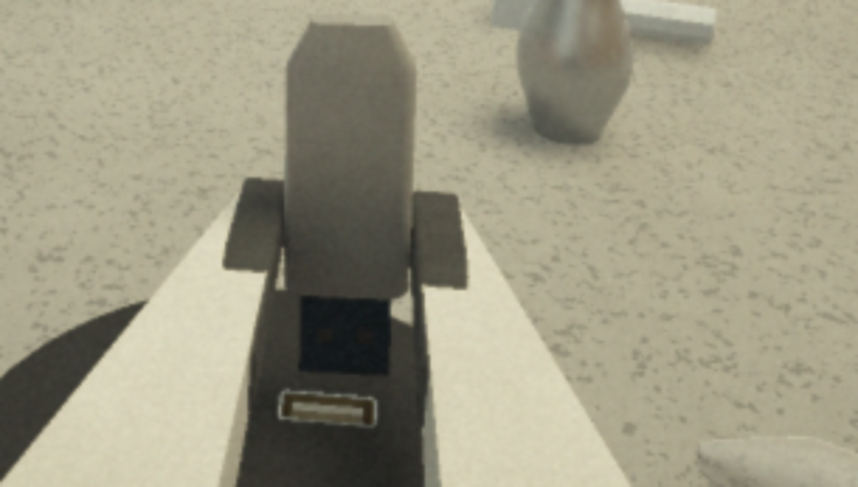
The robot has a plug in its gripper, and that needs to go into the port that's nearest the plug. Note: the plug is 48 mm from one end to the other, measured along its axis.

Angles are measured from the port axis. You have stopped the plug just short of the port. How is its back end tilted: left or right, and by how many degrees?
Left, 2°
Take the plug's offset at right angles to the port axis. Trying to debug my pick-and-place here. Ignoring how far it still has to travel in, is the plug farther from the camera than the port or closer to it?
Farther
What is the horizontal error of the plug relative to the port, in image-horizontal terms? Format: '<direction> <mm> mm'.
right 1.9 mm
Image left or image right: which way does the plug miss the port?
Image right
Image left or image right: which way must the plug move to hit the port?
Image left
